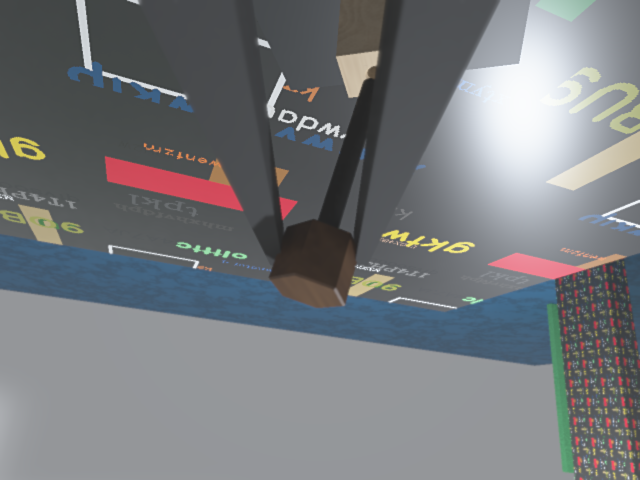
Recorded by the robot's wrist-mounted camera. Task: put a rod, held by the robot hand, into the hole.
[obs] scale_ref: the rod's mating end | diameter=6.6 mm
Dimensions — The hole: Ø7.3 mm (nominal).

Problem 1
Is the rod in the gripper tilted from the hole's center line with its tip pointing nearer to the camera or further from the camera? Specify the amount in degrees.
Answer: further, 7°
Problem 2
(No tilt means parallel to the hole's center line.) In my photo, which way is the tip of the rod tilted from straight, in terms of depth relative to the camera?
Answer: Away from the camera
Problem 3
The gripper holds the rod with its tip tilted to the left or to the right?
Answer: The tip is tilted to the right.
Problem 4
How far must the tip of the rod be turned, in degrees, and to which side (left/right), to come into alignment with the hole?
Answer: 11 degrees, left
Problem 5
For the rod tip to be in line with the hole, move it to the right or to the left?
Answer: right
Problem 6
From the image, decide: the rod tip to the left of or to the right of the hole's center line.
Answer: left
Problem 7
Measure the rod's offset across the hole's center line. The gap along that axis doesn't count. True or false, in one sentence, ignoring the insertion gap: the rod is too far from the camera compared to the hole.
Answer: False, it is not too far from the camera.
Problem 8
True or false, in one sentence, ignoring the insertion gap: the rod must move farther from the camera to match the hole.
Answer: True, it must move farther from the camera.
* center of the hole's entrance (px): (377, 74)
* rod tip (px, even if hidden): (372, 84)
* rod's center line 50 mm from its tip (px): (333, 208)
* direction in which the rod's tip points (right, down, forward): [0.27, -0.86, 0.43]
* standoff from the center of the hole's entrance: 11 mm
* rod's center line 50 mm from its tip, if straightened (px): (365, 221)
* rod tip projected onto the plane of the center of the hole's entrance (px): (373, 59)
